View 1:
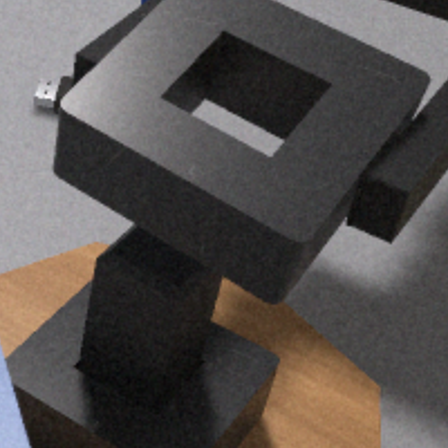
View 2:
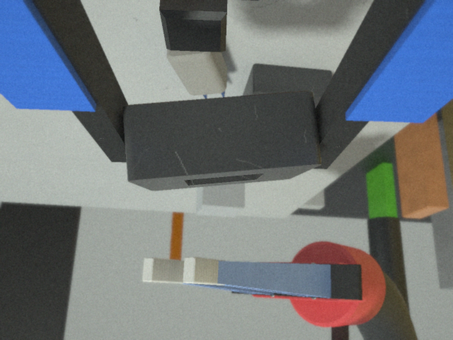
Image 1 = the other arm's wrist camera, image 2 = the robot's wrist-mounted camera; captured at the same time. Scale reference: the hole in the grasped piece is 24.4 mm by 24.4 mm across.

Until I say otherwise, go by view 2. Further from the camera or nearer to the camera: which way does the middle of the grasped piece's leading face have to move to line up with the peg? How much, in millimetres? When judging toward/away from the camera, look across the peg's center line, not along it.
0 mm
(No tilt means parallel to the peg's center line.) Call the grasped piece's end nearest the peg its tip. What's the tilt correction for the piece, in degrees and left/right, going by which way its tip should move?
7° right
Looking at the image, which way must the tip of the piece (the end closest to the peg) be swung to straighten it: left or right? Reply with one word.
right
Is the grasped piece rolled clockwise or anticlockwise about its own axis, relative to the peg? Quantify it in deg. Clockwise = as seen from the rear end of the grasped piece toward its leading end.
0 degrees
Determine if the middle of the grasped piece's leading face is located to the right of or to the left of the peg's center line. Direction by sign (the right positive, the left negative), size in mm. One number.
9
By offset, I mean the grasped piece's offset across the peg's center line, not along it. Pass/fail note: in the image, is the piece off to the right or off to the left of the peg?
Off to the right
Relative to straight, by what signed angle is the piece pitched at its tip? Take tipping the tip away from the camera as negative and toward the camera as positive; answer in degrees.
+13°
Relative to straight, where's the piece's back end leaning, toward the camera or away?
It's leaning away from the camera.
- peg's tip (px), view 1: [164, 249]
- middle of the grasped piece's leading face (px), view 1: [225, 158]
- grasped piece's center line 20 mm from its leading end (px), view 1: [245, 93]
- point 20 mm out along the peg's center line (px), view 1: [179, 181]
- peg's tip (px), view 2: [194, 36]
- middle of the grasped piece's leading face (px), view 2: [217, 118]
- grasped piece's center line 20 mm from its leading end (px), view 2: [223, 177]
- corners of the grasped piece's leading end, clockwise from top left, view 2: [120, 105], [315, 89], [284, 127], [148, 138]
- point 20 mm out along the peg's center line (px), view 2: [191, 86]
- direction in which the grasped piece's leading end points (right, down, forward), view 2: [-0.09, -0.99, 0.10]
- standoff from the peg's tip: 31 mm
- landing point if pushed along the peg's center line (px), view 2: [220, 38]
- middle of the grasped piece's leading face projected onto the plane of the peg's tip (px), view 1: [198, 268]
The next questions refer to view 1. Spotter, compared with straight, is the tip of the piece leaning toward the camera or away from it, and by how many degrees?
Away from the camera, 14°
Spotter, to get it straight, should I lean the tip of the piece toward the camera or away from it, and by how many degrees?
Toward the camera, 14°
